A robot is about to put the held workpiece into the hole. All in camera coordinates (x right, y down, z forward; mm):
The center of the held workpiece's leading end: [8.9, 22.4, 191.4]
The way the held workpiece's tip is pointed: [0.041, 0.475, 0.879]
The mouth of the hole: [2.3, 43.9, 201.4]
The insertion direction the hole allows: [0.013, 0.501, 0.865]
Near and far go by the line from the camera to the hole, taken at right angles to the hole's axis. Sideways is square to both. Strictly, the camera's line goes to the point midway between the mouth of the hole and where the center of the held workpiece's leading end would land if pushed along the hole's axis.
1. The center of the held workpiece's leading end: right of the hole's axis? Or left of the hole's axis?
right
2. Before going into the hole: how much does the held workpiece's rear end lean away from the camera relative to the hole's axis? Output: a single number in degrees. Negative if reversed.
-2
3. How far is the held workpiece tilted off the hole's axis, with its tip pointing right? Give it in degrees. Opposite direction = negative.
2
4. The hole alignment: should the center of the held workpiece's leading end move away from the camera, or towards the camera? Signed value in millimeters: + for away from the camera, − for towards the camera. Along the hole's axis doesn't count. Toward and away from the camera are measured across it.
-13.8
